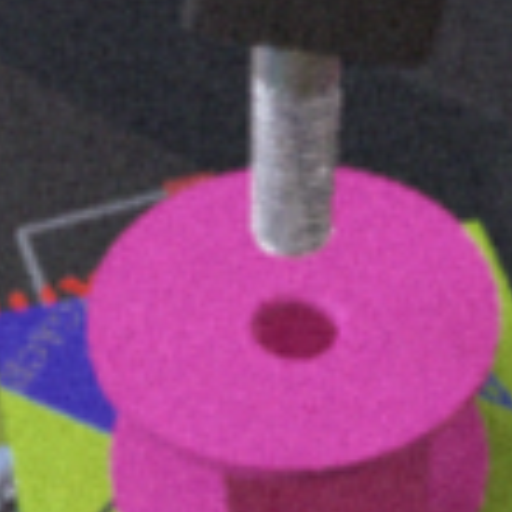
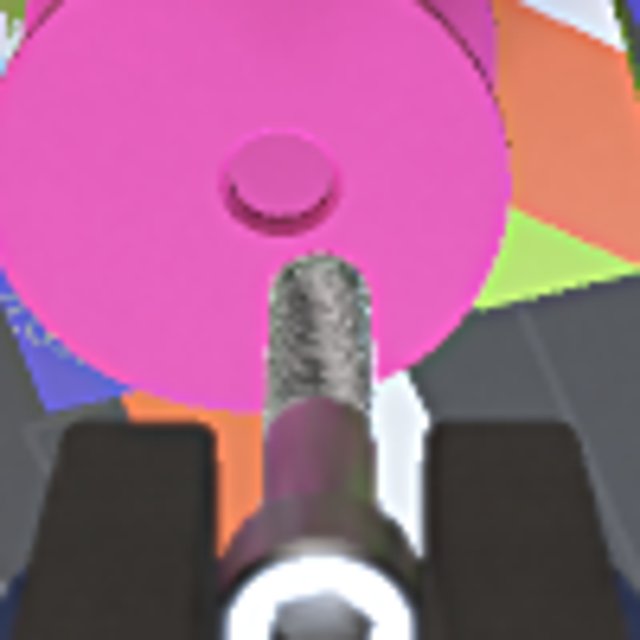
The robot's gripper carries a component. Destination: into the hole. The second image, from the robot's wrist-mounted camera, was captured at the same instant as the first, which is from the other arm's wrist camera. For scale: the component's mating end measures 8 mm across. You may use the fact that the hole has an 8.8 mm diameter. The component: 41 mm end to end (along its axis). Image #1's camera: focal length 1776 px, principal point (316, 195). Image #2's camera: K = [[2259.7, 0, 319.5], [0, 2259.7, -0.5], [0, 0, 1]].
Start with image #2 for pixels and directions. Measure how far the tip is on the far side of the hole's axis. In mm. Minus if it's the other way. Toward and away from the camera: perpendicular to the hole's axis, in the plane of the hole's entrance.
-0.2
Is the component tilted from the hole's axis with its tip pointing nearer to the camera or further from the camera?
Further
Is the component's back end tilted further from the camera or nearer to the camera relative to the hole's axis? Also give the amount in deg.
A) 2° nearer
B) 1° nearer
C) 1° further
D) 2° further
A
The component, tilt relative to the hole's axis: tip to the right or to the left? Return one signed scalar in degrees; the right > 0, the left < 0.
-1
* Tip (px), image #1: (293, 230)
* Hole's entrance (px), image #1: (298, 325)
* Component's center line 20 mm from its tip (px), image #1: (296, 77)
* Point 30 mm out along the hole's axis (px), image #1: (291, 112)
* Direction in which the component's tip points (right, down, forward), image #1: [-0.03, 0.71, 0.70]
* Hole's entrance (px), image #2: (280, 183)
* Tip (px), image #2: (320, 295)
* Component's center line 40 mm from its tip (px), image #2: (320, 622)
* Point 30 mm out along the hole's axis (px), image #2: (263, 384)
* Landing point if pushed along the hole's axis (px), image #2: (325, 183)
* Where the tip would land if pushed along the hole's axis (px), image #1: (297, 351)
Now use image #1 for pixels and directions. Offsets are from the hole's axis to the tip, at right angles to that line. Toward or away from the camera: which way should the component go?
Away from the camera
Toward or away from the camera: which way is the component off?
Toward the camera
